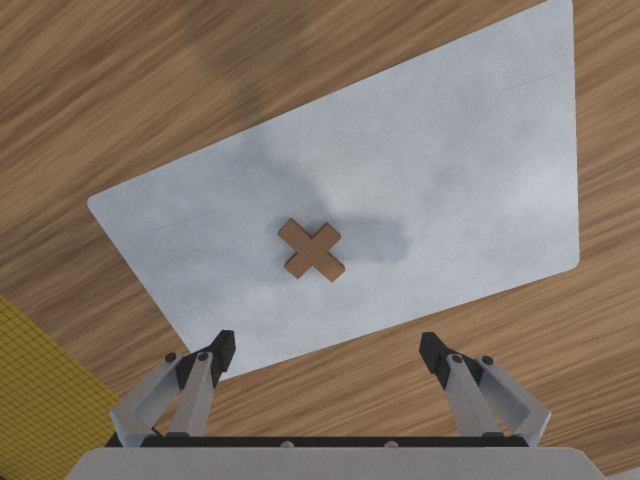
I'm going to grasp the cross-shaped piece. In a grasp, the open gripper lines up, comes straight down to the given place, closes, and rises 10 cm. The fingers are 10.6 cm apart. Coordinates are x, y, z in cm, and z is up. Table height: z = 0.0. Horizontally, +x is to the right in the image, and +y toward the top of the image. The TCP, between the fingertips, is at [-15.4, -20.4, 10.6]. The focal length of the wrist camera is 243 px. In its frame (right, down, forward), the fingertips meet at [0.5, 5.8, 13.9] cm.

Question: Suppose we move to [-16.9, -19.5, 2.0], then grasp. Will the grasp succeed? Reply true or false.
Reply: false

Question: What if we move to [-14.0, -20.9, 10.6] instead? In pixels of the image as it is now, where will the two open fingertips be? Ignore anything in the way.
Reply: [260, 346] and [442, 348]

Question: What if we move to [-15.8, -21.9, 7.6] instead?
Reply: [245, 325] and [394, 327]
